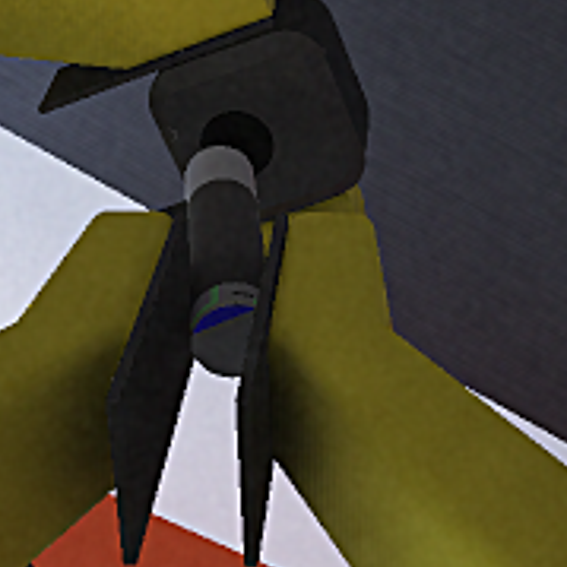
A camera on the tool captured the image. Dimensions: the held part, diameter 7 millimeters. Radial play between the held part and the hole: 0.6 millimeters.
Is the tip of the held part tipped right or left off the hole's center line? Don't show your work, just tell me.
Left

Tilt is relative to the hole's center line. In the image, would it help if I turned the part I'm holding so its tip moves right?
Yes

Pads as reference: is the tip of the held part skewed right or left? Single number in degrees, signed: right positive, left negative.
-9.8

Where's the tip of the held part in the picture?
x=219, y=176

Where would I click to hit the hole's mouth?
x=237, y=145

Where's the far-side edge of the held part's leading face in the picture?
x=210, y=206

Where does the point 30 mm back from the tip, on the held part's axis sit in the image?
x=233, y=328

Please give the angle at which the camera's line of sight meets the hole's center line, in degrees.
24.5 degrees

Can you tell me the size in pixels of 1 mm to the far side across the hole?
8.1

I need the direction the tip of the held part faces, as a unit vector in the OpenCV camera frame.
[-0.18, -0.44, 0.88]

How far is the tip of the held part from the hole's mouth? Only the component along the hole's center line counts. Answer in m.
0.0121 m

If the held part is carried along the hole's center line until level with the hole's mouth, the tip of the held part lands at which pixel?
x=234, y=131
